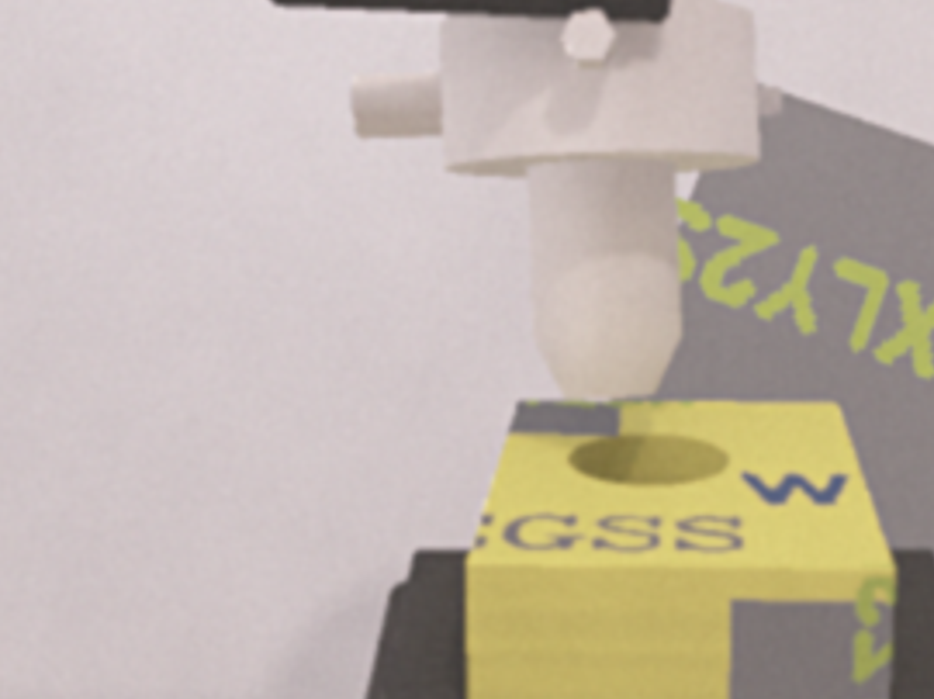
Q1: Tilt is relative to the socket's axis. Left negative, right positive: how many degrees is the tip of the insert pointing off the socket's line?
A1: 2°

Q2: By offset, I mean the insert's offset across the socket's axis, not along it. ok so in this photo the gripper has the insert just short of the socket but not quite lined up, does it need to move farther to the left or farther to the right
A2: farther to the right

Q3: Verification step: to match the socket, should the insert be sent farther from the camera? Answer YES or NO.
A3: NO

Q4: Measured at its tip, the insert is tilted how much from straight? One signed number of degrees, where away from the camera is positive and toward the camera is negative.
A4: -13°
